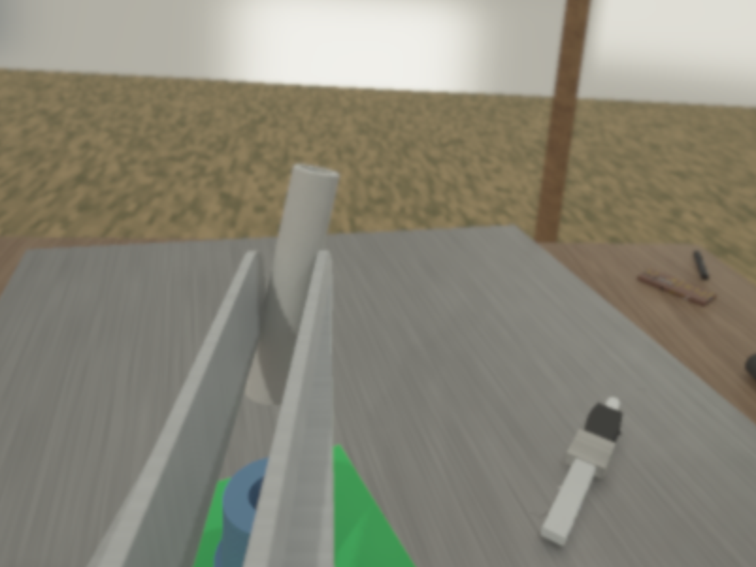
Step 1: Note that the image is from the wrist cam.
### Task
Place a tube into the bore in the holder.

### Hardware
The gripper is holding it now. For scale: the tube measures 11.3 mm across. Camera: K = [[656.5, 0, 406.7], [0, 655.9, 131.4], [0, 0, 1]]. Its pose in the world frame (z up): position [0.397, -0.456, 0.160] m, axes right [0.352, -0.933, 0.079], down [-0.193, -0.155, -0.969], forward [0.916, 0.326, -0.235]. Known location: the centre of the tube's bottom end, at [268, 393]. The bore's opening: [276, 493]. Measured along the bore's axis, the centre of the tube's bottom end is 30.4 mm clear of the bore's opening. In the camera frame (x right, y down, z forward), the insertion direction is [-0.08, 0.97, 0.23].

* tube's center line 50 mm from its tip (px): [310, 198]
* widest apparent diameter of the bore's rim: 56 px
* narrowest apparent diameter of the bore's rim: 41 px
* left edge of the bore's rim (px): [248, 495]
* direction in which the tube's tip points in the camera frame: [-0.22, 0.98, 0.04]
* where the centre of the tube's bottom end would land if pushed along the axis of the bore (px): [264, 496]

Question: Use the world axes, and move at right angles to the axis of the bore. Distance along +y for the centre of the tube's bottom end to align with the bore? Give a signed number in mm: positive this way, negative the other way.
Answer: -2.0

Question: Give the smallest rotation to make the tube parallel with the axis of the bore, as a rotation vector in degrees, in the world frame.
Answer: [-4, -13, 0]

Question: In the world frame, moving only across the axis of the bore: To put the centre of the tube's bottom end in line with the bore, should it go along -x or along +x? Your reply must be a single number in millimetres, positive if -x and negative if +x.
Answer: -2.1

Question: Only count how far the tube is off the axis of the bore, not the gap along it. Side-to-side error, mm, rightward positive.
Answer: -2.8 mm

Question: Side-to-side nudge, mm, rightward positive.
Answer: 2.8 mm

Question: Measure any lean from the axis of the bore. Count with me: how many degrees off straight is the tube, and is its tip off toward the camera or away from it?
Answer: 9 degrees, toward the camera.

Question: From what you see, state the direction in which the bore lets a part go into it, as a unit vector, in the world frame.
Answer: [0.00, 0.00, -1.00]

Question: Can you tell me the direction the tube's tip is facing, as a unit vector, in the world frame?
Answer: [-0.22, 0.07, -0.97]

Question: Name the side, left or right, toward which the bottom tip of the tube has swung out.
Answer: left

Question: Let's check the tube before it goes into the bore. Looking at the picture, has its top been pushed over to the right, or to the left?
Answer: Right

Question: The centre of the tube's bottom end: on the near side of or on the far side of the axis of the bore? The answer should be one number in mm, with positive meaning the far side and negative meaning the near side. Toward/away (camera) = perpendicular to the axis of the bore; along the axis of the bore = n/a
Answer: -0.8
